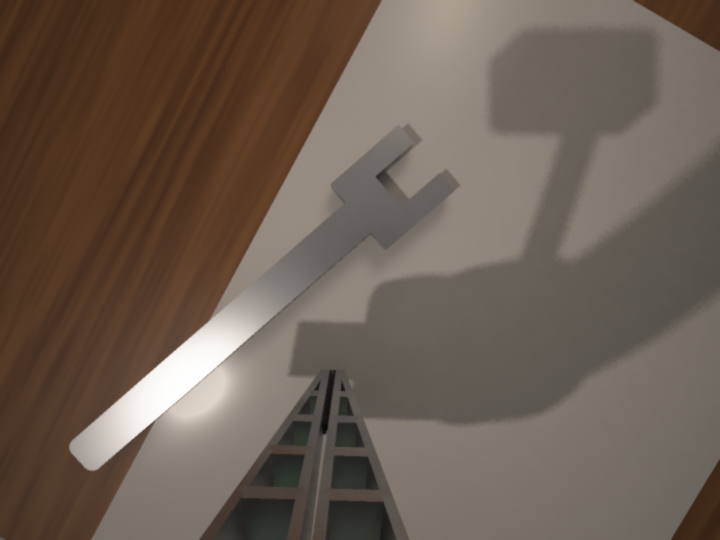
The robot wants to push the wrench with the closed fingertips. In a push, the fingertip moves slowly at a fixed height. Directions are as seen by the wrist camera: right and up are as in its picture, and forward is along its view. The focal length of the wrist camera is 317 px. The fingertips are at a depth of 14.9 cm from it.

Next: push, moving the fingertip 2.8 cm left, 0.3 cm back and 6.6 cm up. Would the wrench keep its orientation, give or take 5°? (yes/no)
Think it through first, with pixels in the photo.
The push goes from (332, 374) to (271, 232).
In the photo, it goes mostly up.
The center of mass is at (269, 296).
The push's line passes right of the center of mass.
Pushing up, right of the center of mass, turns it counterclockwise.
Answer: no
